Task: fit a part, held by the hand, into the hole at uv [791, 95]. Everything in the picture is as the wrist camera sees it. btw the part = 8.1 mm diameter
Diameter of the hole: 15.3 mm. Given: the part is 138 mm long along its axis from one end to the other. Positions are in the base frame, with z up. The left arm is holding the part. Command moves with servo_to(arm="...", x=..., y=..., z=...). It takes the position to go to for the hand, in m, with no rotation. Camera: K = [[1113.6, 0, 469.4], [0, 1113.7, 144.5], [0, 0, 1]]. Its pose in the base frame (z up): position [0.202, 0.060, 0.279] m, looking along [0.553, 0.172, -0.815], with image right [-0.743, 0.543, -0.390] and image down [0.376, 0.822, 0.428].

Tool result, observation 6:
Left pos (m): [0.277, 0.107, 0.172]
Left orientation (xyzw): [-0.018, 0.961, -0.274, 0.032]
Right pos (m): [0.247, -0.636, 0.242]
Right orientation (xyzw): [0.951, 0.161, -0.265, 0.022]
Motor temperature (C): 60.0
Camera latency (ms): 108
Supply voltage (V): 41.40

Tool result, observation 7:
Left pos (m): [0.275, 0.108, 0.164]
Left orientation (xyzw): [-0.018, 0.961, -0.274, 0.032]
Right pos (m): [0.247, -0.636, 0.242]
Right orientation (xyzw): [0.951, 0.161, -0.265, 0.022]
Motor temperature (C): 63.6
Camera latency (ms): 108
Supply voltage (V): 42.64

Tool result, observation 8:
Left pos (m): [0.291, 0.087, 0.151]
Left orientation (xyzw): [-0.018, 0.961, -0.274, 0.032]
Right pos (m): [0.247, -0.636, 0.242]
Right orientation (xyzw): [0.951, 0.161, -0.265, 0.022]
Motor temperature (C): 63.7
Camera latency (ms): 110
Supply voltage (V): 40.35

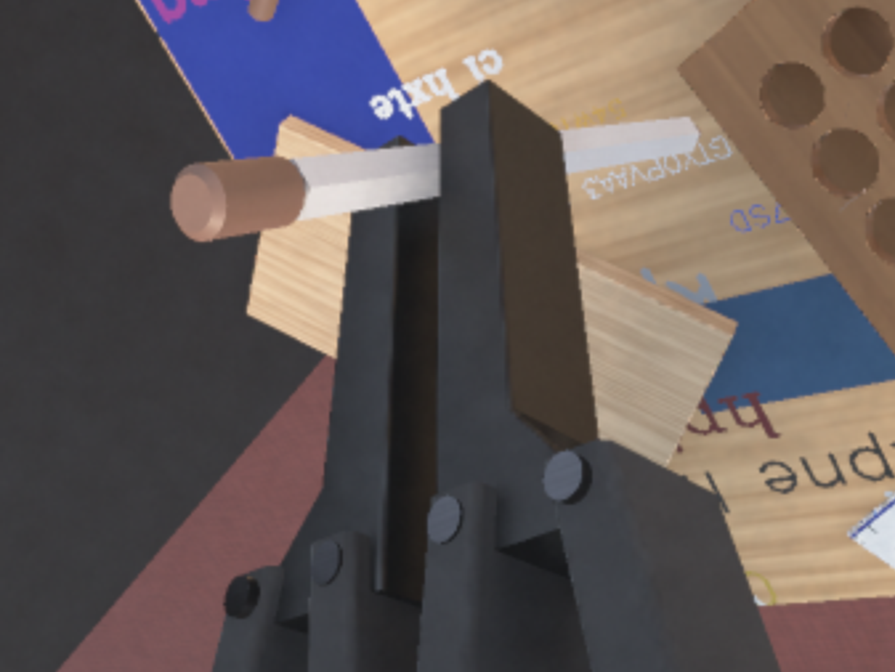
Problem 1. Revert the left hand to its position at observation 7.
servo_to(arm="left", x=0.275, y=0.108, z=0.164)

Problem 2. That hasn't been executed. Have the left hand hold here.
servo_to(arm="left", x=0.291, y=0.087, z=0.151)
